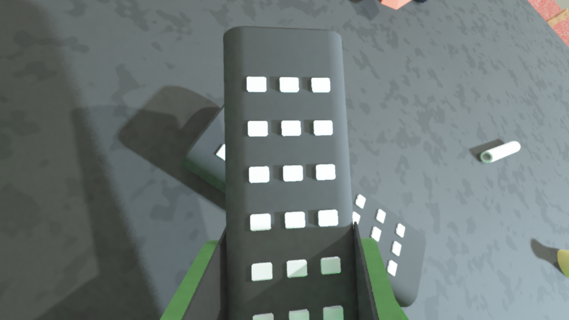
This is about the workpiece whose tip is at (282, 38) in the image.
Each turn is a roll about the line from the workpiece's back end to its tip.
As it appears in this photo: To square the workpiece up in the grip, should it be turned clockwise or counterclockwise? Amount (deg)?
counterclockwise, 15 deg

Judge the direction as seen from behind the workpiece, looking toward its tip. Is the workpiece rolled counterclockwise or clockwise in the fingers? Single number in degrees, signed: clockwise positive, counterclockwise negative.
15

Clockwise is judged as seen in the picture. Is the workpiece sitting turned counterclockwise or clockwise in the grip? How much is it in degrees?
clockwise, 15 deg
